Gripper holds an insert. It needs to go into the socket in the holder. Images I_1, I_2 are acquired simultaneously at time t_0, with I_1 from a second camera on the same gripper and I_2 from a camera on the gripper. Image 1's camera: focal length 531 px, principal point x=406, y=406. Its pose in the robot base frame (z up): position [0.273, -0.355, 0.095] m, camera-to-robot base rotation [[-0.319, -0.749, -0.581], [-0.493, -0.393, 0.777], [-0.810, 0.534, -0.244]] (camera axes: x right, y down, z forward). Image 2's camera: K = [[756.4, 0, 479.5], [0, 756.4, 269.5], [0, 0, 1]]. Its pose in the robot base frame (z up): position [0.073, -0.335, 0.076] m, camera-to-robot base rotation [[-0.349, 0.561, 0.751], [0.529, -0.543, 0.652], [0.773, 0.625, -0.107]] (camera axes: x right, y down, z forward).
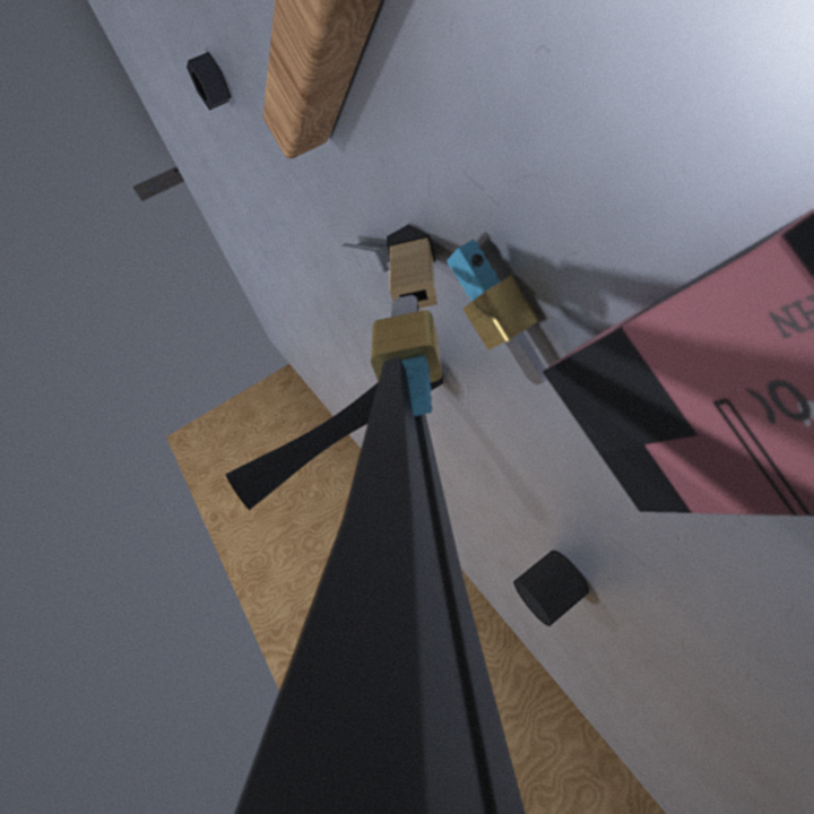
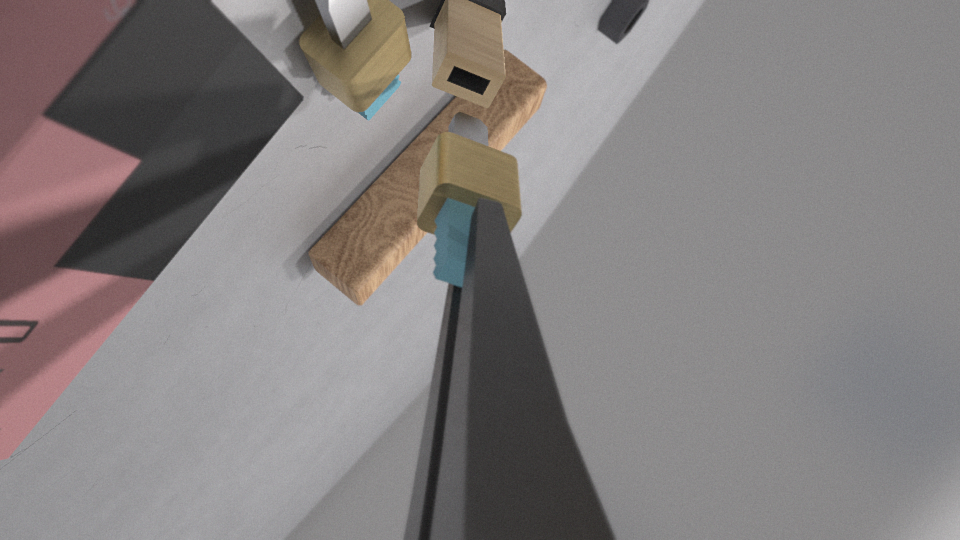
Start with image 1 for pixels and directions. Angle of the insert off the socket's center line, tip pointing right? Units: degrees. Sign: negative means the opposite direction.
0.1
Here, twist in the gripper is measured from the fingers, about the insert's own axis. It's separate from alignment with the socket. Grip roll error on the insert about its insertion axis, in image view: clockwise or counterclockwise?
clockwise
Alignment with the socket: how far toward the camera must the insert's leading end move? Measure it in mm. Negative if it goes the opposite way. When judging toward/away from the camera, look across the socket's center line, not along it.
-4.7
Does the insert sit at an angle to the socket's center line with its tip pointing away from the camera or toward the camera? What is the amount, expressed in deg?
away, 0.3 deg
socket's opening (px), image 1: x=413, y=297
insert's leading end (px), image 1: x=404, y=299
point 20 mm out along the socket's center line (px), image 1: x=415, y=330
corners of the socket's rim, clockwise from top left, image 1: x=399, y=295, x=425, y=289, x=427, y=299, x=402, y=304
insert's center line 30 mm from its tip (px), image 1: x=406, y=354
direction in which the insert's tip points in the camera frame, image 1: [-0.02, -0.71, 0.71]
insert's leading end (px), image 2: x=468, y=118
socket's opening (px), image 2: x=468, y=80
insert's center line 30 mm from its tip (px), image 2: x=469, y=198
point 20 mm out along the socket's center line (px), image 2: x=469, y=127
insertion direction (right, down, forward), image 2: [-0.02, -0.71, 0.70]
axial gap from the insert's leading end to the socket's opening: 8.1 mm
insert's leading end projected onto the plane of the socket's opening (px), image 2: x=467, y=100
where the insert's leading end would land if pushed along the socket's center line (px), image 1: x=404, y=286
